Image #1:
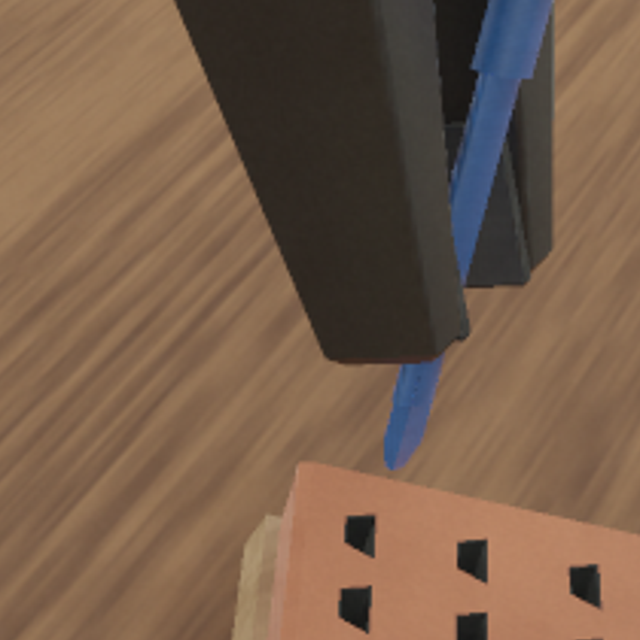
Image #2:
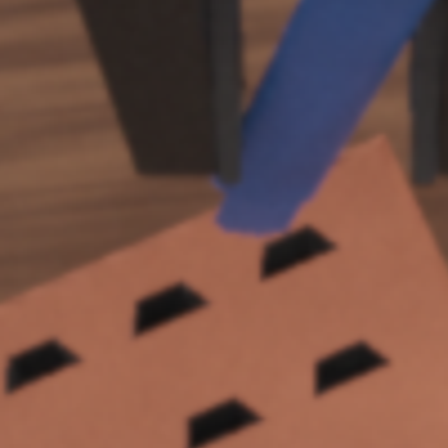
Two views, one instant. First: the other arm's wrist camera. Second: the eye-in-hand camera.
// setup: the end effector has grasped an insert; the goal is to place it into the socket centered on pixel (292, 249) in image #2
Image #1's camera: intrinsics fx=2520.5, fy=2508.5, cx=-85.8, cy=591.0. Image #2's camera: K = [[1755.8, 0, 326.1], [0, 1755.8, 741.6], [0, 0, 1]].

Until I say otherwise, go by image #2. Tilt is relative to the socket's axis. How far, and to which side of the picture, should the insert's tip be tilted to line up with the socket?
18° to the right
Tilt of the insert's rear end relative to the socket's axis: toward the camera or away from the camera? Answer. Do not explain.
away
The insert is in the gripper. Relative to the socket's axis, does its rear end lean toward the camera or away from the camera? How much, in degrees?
away, 7 degrees
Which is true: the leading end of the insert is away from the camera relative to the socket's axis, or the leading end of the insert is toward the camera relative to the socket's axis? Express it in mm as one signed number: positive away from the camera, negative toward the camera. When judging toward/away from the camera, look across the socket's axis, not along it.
-2
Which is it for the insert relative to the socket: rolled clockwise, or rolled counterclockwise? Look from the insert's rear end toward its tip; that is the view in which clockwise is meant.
clockwise
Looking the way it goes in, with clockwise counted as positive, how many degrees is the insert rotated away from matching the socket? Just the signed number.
+24
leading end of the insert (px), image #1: (393, 466)
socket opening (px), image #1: (360, 532)
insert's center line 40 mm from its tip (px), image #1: (502, 70)
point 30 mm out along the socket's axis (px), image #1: (438, 289)
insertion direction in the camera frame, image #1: [-0.14, 0.77, 0.62]
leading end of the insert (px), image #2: (242, 228)
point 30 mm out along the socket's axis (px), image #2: (285, 110)
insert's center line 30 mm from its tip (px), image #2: (353, 22)
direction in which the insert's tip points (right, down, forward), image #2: [-0.30, 0.20, 0.93]
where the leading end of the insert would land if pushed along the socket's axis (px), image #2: (248, 275)
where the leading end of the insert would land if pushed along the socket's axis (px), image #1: (363, 560)
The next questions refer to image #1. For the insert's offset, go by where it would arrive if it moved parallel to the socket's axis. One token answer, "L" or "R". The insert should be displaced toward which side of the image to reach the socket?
L
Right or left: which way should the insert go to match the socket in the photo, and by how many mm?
Left, 1 mm
